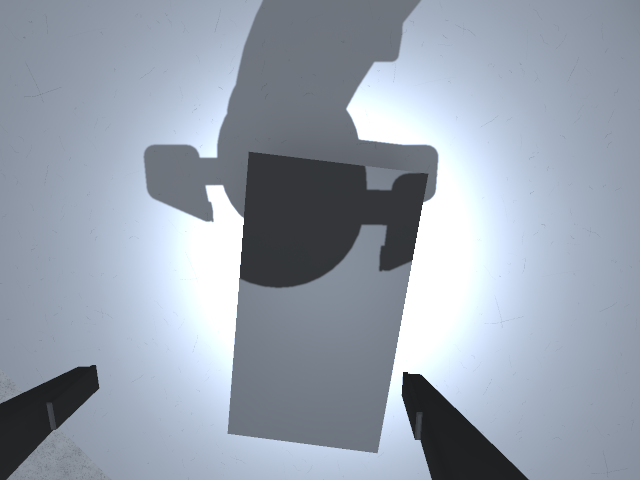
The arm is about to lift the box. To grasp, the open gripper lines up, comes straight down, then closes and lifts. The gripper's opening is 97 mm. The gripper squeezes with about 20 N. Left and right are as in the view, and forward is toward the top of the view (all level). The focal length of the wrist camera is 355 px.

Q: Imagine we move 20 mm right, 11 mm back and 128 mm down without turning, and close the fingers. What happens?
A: It's held firmly, and lifts cleanly.

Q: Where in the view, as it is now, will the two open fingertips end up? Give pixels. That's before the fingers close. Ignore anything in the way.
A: (251, 280) and (395, 282)

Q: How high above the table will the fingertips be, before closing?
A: 8 mm
